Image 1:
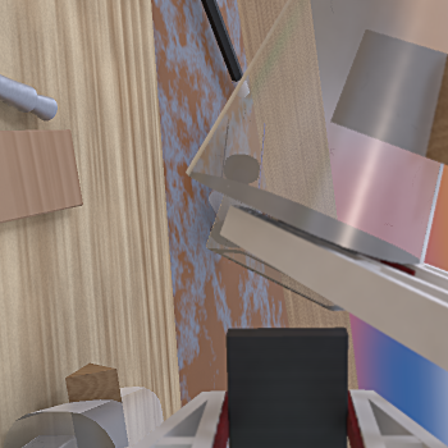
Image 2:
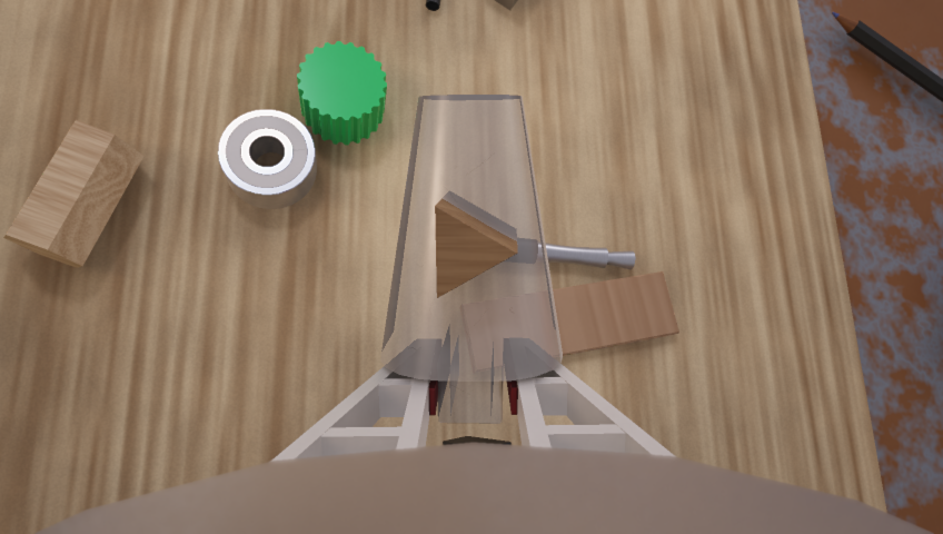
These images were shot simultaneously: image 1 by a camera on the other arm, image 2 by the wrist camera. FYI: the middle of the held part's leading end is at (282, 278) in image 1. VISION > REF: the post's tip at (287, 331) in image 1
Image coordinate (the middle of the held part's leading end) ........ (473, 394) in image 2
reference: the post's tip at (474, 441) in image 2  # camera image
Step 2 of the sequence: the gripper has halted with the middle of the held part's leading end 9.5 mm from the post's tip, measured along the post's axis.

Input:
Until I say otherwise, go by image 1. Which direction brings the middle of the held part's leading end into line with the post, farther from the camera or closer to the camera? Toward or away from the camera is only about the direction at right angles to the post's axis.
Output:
Closer
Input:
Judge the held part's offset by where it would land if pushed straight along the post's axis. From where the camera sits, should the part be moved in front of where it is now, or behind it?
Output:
in front
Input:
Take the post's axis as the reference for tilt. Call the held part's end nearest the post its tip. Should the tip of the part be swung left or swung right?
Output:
It should be swung right.
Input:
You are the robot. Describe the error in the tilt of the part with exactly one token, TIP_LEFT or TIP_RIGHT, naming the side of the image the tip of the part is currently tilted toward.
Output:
TIP_LEFT
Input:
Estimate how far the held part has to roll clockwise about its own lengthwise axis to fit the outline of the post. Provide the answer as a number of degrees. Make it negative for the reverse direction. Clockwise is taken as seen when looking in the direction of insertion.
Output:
-30
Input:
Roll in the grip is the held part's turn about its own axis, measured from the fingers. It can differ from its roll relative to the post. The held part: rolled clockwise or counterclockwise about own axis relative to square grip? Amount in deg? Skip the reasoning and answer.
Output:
Clockwise, 4°
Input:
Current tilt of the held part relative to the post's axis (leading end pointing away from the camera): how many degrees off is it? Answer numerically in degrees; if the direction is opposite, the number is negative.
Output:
2
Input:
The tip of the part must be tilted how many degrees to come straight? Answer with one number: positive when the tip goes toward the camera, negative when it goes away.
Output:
+2°
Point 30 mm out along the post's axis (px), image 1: (285, 162)
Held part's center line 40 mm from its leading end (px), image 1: (366, 59)
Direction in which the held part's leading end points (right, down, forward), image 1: [-0.35, 0.91, 0.23]
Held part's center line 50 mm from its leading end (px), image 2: (471, 159)
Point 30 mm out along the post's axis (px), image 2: (454, 300)
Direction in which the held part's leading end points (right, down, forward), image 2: [0.01, 0.98, 0.21]
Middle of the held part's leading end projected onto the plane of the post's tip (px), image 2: (480, 439)
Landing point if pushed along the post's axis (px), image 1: (282, 329)
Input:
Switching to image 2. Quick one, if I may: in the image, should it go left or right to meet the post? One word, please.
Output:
left
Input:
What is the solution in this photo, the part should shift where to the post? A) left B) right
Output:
A
